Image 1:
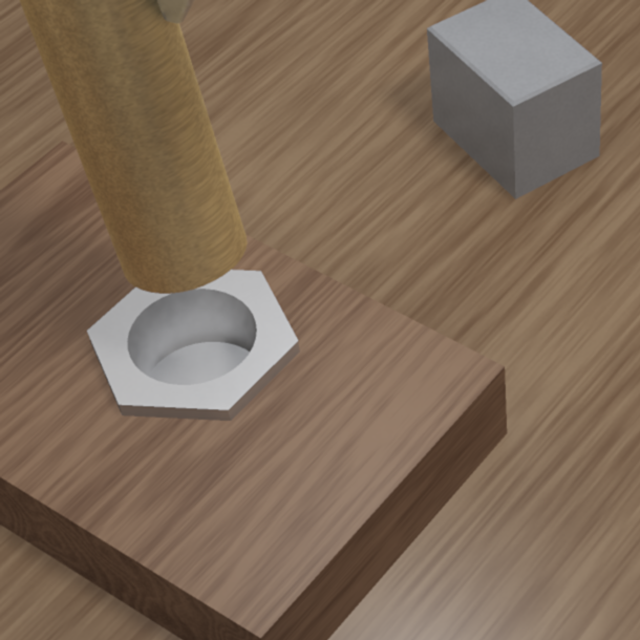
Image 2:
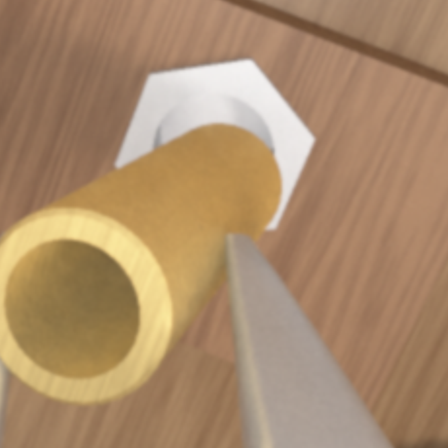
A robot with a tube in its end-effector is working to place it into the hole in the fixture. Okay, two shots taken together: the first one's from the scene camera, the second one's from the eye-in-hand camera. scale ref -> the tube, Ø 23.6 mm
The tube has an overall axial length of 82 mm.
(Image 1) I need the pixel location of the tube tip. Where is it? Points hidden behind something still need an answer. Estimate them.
[185, 253]
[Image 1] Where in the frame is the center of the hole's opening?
[192, 335]
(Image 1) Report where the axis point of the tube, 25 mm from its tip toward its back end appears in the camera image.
[146, 142]
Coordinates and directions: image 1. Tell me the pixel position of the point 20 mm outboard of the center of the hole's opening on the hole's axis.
[174, 265]
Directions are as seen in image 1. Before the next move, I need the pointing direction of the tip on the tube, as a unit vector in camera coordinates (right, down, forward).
[0.14, 0.73, 0.67]
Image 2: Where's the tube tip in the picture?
[220, 184]
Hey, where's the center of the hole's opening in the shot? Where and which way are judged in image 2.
[213, 152]
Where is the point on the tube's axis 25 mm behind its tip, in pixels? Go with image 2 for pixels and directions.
[188, 211]
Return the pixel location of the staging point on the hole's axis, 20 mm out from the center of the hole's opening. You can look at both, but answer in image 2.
[206, 179]
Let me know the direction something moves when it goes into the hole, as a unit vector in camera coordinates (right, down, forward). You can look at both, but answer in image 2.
[0.15, -0.26, 0.95]
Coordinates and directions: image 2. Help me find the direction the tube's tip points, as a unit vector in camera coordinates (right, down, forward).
[0.30, -0.15, 0.94]
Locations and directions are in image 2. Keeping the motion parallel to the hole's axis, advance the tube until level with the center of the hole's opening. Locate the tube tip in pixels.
[225, 152]
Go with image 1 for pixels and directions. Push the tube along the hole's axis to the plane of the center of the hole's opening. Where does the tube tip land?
[205, 337]
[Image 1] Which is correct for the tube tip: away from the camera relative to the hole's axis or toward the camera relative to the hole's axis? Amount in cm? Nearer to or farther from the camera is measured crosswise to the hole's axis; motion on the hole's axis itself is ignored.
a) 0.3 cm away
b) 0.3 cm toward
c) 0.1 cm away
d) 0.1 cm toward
d
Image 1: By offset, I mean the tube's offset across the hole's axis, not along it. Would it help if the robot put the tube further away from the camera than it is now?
Yes
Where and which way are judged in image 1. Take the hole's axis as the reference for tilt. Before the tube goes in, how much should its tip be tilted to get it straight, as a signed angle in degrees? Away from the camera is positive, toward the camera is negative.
+10°
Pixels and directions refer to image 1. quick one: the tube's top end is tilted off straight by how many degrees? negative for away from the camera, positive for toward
-10°
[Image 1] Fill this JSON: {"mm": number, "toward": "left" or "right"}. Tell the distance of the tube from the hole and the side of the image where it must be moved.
{"mm": 2, "toward": "left"}
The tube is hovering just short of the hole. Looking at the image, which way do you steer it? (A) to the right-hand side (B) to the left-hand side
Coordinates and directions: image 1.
B
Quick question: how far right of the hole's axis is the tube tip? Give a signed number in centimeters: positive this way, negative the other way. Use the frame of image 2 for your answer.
0.3
